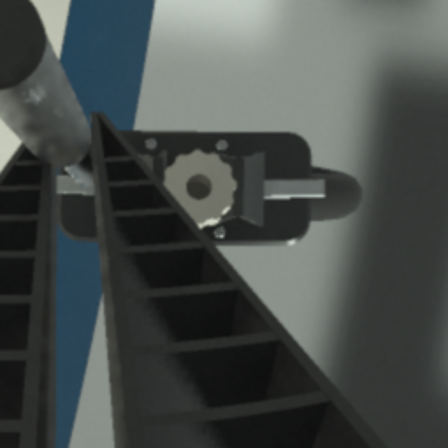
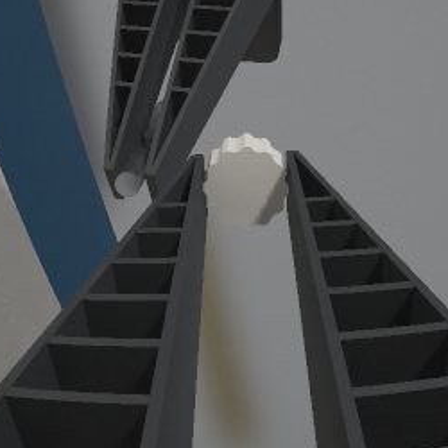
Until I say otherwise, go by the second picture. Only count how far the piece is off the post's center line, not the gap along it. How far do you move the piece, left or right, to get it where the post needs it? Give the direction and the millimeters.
27.5 mm left

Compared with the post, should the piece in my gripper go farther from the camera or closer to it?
It should go farther from the camera.

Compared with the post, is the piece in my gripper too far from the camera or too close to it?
It's too close to the camera.

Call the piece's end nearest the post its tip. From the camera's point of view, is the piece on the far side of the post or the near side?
The near side
